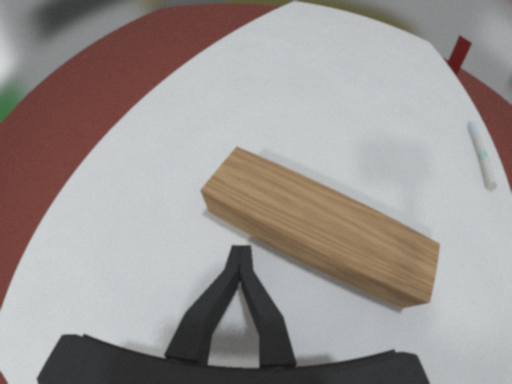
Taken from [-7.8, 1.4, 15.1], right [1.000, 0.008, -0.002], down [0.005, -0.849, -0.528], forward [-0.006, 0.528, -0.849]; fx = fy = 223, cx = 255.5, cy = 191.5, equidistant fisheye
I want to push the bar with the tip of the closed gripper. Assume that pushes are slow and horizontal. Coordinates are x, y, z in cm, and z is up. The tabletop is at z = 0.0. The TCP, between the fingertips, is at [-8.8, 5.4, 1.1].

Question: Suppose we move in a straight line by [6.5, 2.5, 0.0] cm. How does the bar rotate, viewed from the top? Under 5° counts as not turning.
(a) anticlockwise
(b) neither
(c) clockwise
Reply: c

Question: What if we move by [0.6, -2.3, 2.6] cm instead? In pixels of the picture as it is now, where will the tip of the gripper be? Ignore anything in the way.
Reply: [248, 284]
